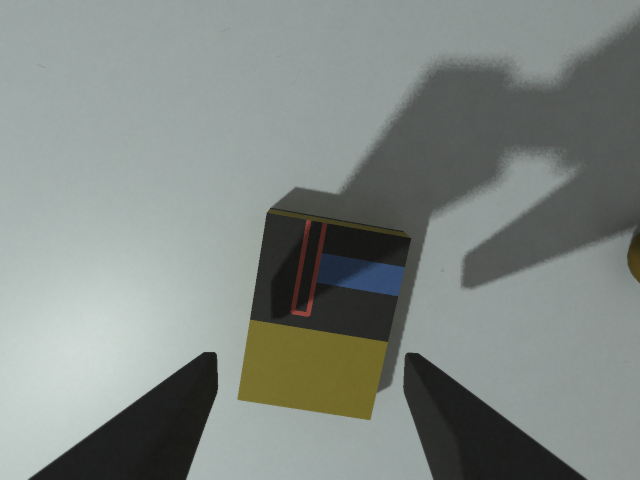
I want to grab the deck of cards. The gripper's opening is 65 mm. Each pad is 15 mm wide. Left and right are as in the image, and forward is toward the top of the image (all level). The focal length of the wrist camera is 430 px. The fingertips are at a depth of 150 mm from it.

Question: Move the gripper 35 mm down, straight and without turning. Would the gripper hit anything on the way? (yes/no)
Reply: yes

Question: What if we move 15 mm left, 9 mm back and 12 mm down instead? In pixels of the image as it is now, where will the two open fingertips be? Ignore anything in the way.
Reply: (186, 377) and (358, 378)

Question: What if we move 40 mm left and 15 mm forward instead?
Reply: (96, 331) and (287, 332)
